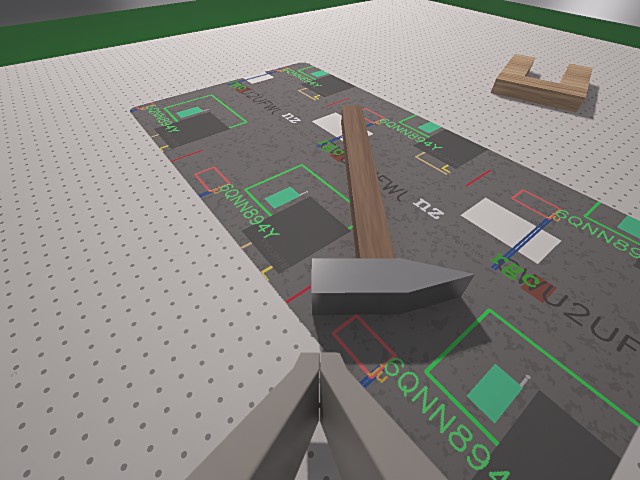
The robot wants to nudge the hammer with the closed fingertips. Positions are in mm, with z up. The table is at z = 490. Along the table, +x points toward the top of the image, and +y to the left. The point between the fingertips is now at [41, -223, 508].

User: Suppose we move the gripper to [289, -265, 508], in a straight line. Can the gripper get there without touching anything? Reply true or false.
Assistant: false

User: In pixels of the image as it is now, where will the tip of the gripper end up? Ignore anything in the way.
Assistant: [361, 119]

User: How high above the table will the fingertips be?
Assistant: 18 mm

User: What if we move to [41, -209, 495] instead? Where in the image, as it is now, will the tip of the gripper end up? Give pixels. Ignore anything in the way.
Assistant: [292, 385]

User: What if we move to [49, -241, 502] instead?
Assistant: [355, 365]

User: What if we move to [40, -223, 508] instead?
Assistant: [319, 379]
